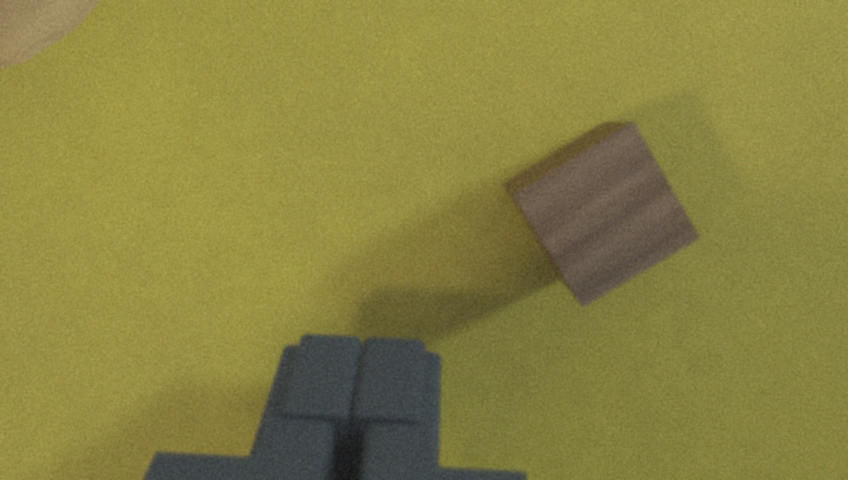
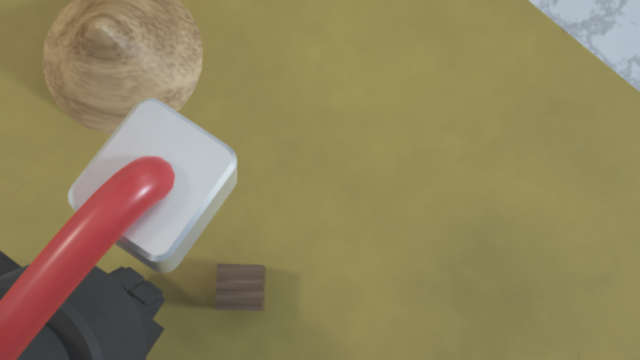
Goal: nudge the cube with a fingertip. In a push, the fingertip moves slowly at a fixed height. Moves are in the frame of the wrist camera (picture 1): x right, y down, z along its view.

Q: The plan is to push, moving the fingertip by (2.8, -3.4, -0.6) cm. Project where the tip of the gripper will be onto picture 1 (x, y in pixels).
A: (537, 184)

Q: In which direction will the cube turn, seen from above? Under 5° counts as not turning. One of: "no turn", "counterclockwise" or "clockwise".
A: clockwise
